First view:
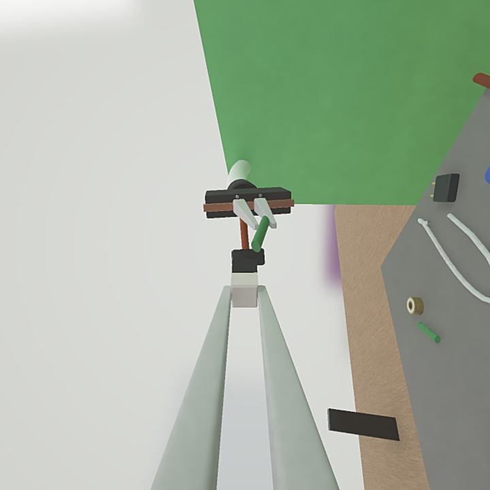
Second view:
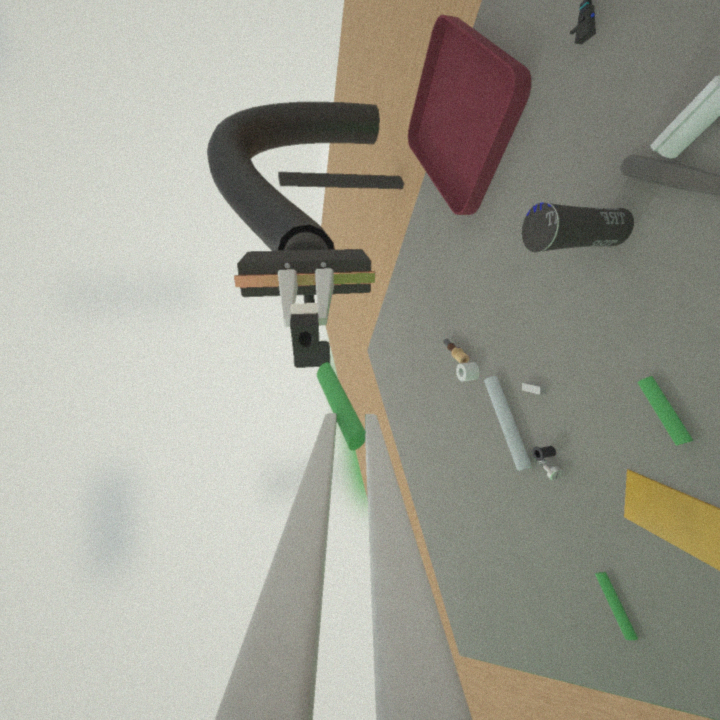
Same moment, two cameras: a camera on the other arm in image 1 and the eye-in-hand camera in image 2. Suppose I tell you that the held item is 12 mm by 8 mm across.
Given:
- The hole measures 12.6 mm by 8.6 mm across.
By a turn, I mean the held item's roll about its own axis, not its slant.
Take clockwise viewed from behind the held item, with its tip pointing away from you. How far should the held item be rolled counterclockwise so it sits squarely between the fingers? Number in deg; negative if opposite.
21
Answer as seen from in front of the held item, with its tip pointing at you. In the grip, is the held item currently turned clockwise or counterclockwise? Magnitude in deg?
21° counterclockwise
